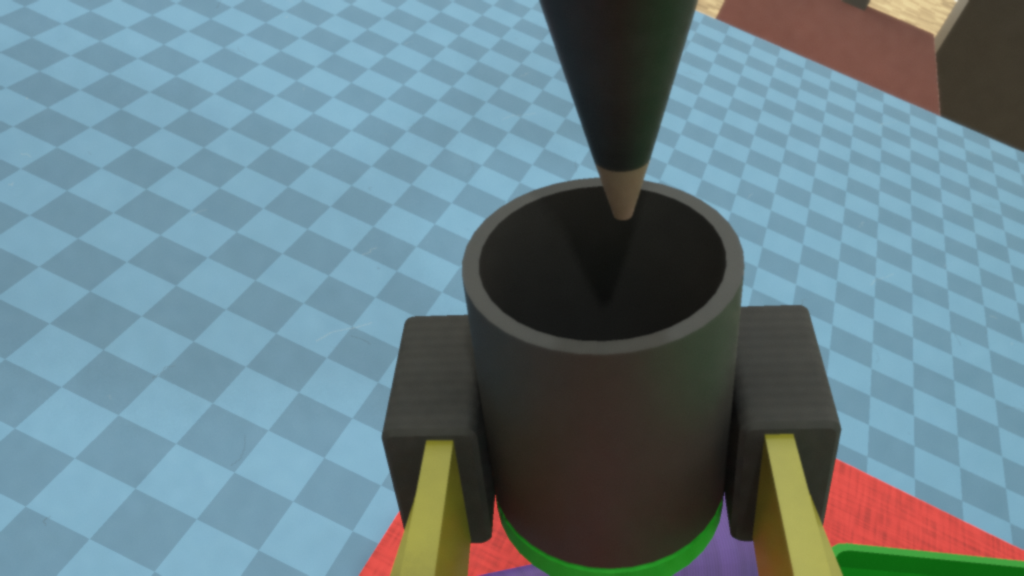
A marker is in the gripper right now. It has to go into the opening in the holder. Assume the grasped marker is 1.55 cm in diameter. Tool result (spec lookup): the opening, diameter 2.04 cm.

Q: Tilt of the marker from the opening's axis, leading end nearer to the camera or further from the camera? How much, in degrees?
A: 0 deg
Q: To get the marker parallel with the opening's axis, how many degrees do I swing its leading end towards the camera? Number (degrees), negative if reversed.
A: 0
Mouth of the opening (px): (601, 256)
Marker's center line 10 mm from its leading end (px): (621, 110)
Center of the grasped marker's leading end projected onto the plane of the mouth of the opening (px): (623, 230)
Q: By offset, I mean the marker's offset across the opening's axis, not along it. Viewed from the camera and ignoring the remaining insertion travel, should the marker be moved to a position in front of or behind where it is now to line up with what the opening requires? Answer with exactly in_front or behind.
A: in_front
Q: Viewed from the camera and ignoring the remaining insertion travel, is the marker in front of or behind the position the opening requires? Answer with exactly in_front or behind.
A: behind
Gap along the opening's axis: 1.7 mm
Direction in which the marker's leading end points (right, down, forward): [0.09, 0.75, 0.66]
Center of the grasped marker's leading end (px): (622, 214)
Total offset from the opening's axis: 3.9 mm
